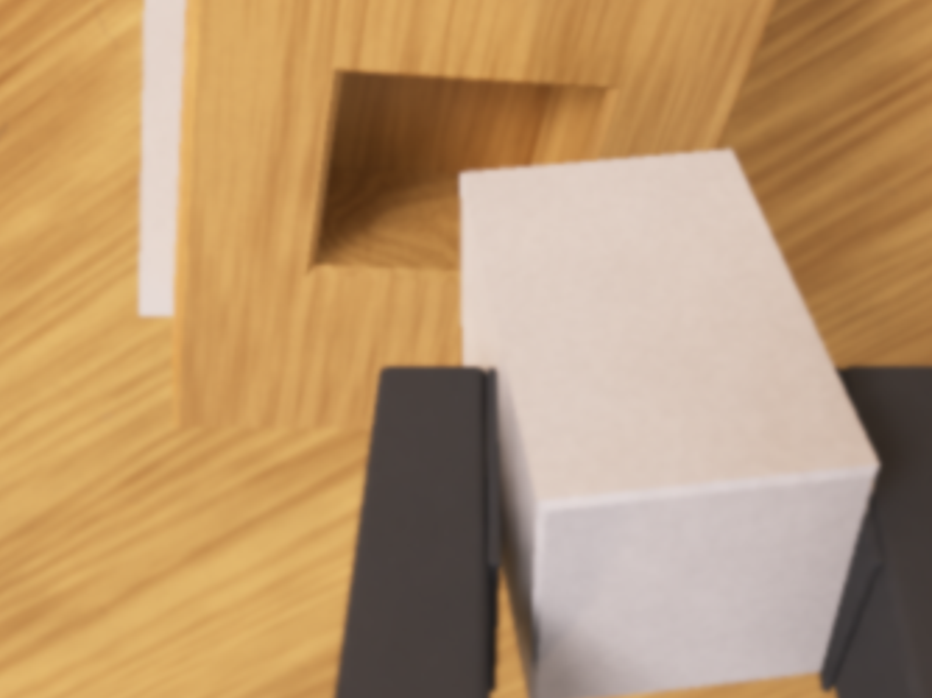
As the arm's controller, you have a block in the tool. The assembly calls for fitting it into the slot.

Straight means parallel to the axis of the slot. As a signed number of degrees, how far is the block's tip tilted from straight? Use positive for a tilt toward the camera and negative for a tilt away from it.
-7°
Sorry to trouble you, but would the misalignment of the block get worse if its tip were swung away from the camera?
Yes
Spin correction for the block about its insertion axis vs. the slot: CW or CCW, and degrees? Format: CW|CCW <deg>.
CW 10
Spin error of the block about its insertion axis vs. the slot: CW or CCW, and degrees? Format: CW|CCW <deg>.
CCW 10
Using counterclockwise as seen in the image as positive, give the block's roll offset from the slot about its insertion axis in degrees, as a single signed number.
10
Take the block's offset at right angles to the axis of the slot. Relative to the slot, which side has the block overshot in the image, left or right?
Right
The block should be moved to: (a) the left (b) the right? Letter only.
a
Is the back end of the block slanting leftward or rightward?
It slants rightward.
